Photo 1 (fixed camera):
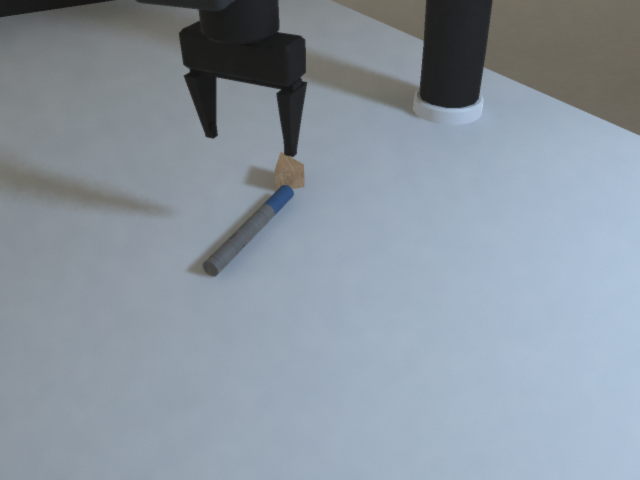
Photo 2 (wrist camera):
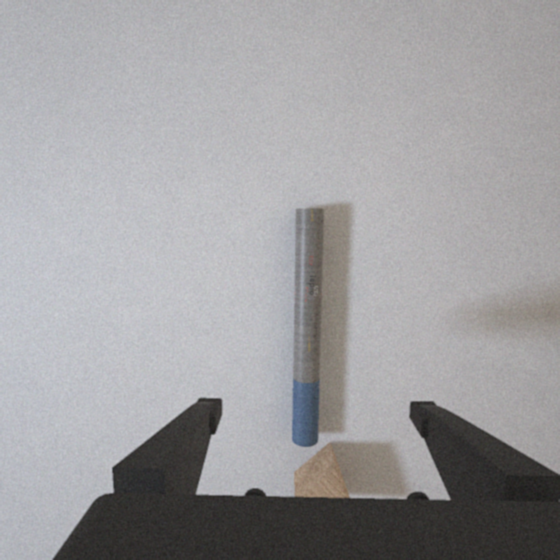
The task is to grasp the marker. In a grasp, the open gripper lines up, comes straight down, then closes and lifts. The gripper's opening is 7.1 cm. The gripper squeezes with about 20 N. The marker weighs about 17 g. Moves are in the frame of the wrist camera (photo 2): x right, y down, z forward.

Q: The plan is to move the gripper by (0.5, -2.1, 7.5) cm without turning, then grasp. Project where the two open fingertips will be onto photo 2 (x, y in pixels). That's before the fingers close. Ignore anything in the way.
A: (249, 327) and (373, 328)

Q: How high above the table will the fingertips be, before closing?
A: 1.4 cm

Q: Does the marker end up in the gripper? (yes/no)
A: no
